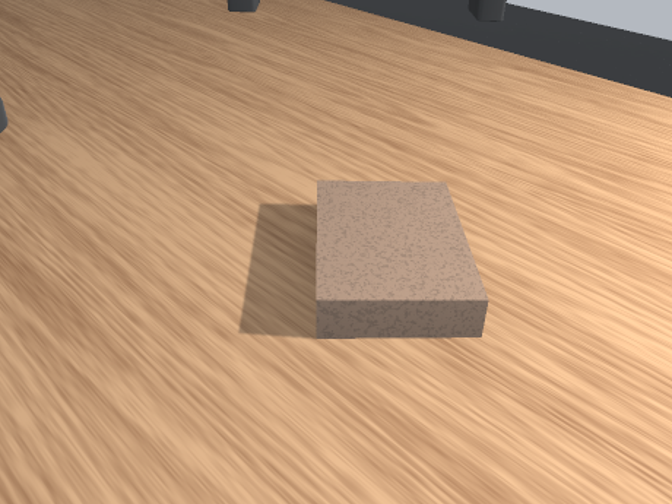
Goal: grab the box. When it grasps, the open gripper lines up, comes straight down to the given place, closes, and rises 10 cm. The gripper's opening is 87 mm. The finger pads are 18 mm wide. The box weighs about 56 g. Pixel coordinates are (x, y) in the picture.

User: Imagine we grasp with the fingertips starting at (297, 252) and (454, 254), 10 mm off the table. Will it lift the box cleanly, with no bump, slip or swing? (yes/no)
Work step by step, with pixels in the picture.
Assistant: Way in: a finger hits the box at (468, 243).
Answer: no
